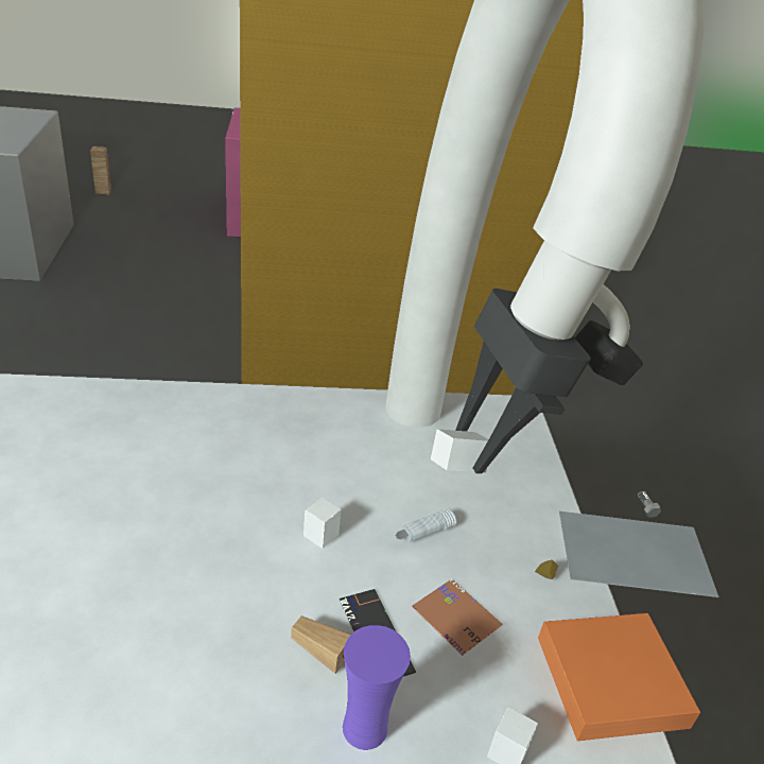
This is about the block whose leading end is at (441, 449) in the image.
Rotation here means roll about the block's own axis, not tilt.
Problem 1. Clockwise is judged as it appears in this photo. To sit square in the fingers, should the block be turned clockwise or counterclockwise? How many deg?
25° clockwise
